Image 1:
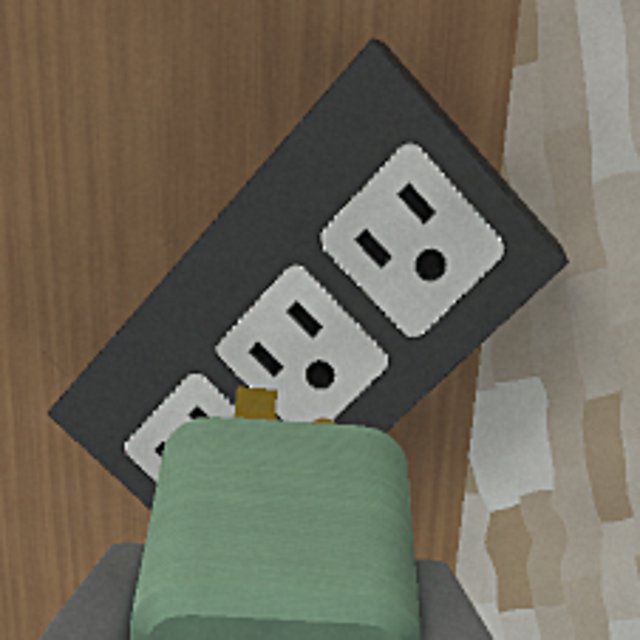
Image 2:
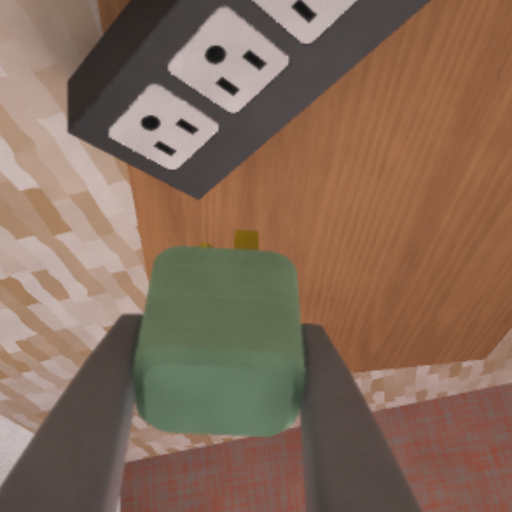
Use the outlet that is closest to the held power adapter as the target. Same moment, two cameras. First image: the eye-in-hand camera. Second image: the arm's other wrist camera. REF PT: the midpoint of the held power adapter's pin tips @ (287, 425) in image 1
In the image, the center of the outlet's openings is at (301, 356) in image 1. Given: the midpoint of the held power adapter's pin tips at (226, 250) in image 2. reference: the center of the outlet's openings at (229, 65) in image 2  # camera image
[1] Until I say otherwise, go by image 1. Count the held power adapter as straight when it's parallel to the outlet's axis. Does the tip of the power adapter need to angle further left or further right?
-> Further right

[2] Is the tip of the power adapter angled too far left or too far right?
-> Too far left

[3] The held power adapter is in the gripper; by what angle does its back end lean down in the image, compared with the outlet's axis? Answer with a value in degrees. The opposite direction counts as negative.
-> 18.2

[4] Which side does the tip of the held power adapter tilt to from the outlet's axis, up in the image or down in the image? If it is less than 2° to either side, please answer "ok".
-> Up

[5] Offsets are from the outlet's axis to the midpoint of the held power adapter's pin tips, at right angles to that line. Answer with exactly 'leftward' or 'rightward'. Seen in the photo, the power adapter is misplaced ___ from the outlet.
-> rightward

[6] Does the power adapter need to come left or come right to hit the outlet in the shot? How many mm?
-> Left, 9.0 mm

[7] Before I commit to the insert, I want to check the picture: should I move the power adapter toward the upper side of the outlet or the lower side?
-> Move it toward the lower side in the picture.

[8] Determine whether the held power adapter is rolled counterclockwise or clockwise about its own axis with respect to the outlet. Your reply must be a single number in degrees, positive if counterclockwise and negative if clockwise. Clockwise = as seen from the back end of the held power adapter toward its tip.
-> 39.0

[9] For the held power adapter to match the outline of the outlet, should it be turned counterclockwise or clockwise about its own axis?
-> Clockwise
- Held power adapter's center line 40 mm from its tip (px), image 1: (278, 596)
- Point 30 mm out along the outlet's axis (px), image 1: (277, 391)
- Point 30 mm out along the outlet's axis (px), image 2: (241, 133)
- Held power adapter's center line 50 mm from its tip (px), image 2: (219, 384)
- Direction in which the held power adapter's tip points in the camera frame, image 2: [0.00, -0.71, 0.71]
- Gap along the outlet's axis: 68.3 mm
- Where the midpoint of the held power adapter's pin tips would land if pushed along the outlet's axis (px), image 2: (202, 80)
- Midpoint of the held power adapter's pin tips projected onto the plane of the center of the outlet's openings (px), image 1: (341, 336)
